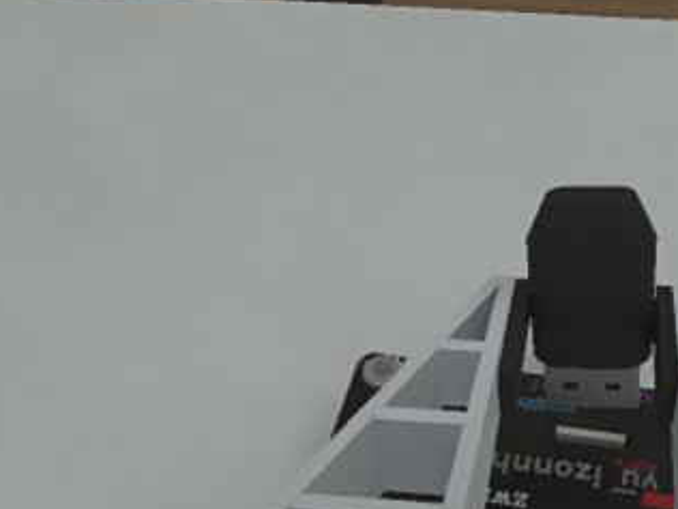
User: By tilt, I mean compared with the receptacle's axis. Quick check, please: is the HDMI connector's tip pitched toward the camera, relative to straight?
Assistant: Yes
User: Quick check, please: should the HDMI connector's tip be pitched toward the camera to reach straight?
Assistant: No
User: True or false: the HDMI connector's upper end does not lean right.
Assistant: true
